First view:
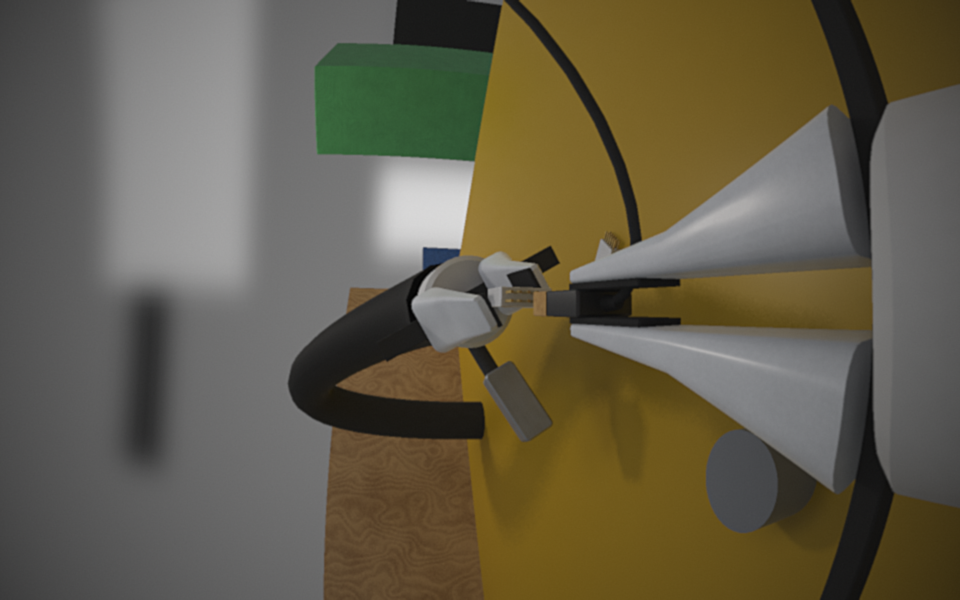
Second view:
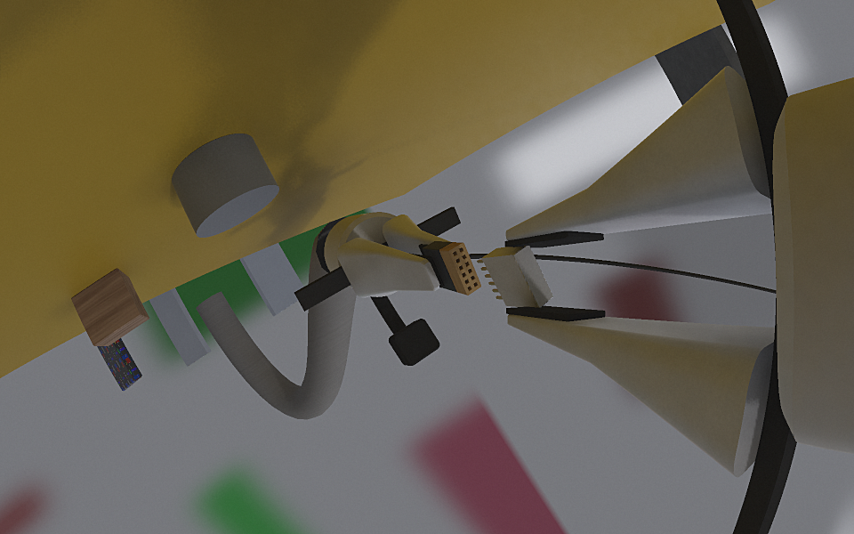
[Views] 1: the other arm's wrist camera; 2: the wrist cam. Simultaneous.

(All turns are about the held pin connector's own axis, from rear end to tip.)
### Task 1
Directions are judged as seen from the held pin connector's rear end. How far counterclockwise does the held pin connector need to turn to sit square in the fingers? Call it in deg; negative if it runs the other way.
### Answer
-30.4
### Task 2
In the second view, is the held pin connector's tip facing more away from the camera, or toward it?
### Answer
away
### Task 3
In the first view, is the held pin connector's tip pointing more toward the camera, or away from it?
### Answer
toward
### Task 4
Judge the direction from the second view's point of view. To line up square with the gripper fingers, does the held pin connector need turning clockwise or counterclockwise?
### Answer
clockwise
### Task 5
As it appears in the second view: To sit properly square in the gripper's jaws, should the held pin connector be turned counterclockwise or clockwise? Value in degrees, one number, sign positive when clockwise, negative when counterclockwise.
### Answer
30.4
